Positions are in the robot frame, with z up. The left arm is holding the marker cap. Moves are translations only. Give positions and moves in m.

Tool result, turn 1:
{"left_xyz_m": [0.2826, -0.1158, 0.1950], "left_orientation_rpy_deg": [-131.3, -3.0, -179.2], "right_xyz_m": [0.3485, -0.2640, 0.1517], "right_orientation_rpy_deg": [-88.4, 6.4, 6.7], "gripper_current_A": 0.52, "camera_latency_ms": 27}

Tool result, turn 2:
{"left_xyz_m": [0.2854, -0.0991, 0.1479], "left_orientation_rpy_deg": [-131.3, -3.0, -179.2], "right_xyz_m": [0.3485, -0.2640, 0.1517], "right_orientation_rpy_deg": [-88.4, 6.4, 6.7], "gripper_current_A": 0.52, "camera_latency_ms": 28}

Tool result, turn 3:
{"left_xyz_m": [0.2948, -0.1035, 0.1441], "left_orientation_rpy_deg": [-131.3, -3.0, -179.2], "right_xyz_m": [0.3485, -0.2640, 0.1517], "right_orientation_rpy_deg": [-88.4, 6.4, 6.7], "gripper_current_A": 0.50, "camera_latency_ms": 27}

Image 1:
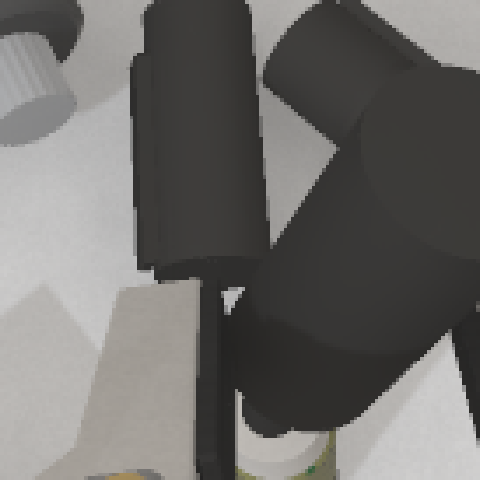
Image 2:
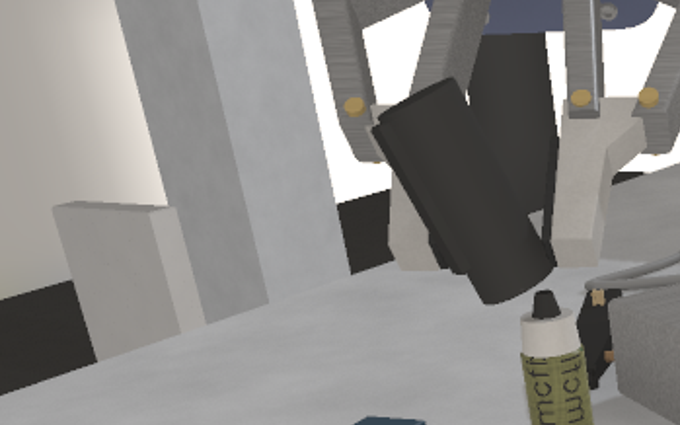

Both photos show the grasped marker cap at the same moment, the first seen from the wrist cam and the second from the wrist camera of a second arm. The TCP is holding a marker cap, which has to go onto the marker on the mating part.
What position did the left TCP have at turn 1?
[0.2826, -0.1158, 0.1950]
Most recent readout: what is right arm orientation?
[-88.4, 6.4, 6.7]
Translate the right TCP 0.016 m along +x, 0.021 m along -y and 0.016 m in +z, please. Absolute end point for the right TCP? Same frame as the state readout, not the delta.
[0.3645, -0.2850, 0.1677]
